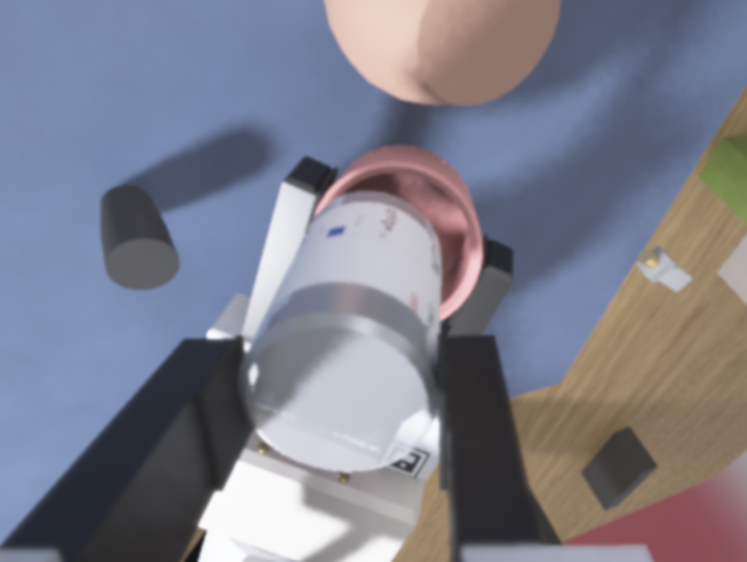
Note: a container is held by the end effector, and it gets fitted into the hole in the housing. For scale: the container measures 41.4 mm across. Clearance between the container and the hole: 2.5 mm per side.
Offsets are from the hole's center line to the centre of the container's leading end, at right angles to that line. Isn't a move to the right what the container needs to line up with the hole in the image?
Yes
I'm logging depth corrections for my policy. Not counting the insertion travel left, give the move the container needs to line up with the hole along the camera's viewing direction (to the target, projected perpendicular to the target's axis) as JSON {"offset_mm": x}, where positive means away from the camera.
{"offset_mm": -2}
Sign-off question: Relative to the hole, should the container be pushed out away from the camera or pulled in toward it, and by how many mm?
In toward the camera, 2 mm
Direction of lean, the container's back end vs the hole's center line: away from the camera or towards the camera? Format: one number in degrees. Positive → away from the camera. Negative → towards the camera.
8
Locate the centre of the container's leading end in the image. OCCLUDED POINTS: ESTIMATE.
(373, 256)
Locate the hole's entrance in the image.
(395, 251)
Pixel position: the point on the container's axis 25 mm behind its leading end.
(363, 295)
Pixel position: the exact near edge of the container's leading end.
(386, 198)
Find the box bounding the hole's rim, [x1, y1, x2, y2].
[320, 174, 471, 321]
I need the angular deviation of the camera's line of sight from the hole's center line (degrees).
16
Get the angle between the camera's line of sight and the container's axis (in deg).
25
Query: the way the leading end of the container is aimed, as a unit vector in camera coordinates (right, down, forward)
[0.02, -0.57, 0.82]
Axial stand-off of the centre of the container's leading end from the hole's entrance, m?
0.003 m
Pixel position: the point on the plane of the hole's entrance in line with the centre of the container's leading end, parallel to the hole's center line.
(374, 253)
